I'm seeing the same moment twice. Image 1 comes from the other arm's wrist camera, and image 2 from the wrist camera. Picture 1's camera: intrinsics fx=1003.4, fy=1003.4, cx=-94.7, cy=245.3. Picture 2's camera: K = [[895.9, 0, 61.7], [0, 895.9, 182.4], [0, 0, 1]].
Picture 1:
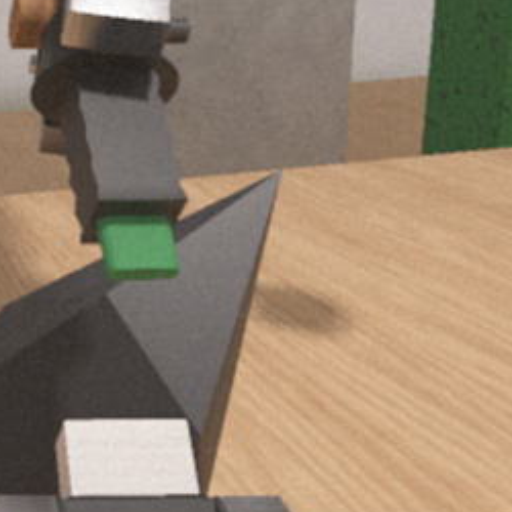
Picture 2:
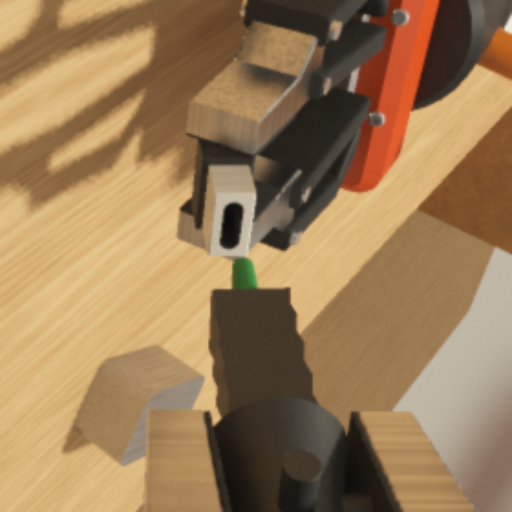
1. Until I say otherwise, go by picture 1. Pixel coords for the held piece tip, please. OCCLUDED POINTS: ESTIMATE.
[143, 274]

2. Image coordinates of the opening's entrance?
[119, 430]

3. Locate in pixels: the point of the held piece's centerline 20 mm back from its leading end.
[123, 178]

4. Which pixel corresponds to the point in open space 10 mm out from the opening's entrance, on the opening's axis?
[111, 369]

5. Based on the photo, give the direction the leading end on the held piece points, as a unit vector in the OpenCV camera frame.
[0.06, 0.85, -0.53]

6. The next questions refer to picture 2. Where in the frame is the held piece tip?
[241, 280]

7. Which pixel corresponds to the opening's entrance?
[231, 226]

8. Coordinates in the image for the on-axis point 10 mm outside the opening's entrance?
[237, 253]

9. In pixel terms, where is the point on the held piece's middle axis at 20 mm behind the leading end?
[255, 357]

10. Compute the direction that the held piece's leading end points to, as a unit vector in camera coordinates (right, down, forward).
[0.03, -0.60, 0.80]

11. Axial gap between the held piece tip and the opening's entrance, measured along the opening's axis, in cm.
2.87 cm

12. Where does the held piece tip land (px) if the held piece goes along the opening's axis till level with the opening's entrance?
[223, 196]

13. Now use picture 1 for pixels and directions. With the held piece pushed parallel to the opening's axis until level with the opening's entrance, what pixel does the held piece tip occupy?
[169, 436]

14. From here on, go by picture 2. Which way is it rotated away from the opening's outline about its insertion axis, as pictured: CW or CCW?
CCW

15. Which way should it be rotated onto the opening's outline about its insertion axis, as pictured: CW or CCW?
CW

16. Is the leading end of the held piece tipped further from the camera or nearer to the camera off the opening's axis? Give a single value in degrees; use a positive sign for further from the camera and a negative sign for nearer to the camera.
-2

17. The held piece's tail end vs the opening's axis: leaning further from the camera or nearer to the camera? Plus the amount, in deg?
2° further

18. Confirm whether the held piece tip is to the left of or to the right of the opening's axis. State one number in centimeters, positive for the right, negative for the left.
-0.04

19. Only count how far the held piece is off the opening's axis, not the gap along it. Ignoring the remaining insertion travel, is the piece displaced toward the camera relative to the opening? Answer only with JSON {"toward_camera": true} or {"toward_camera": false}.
{"toward_camera": true}

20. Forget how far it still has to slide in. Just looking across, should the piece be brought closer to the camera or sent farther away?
farther away

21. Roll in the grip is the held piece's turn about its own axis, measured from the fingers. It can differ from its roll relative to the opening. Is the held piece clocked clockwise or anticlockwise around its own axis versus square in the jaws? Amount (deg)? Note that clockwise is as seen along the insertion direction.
4° anticlockwise

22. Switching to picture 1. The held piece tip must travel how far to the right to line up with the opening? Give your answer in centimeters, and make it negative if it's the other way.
-0.73

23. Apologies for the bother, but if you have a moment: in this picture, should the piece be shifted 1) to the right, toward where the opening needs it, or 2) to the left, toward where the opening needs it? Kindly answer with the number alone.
2
